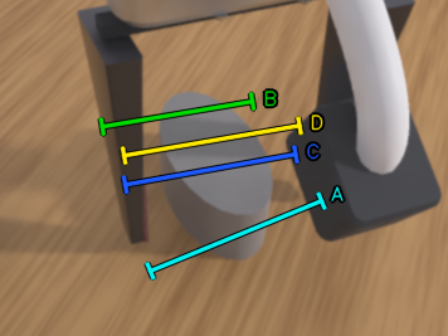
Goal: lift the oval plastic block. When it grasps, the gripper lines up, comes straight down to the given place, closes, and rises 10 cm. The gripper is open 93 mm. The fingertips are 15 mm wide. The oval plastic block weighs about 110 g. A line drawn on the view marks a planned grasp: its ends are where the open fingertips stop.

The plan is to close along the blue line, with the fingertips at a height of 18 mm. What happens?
It's held firmly, and lifts cleanly.
